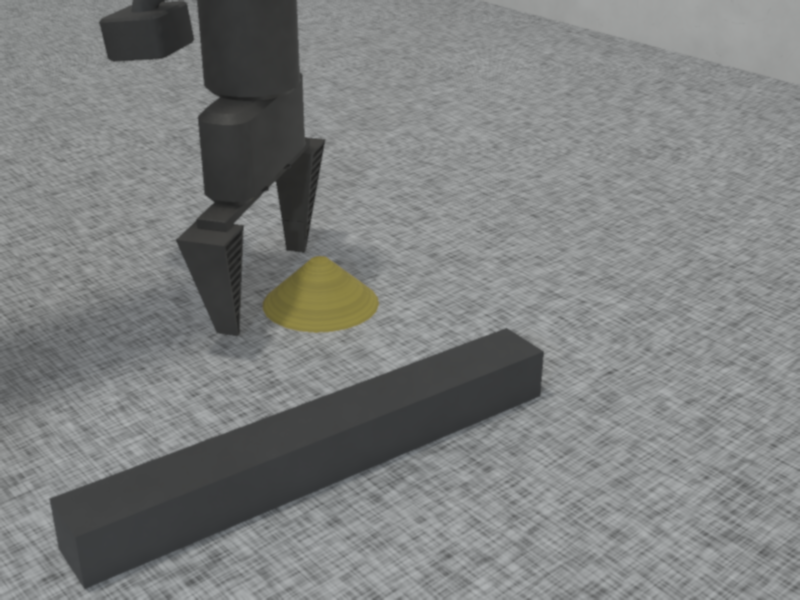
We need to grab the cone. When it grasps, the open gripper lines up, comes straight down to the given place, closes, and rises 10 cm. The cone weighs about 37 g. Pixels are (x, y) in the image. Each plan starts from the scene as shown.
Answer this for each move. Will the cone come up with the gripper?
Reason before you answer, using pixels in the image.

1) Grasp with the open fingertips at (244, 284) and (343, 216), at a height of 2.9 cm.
Way in: clear.
Between the pads: nothing. They close 0.8 cm short of it.
Answer: No

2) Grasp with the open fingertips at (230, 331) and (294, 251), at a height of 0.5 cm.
Way in: clear.
The fingers overlap it by 0.1 cm from their tips.
They only catch its edge, so the first finger pushes it aside.
Answer: No
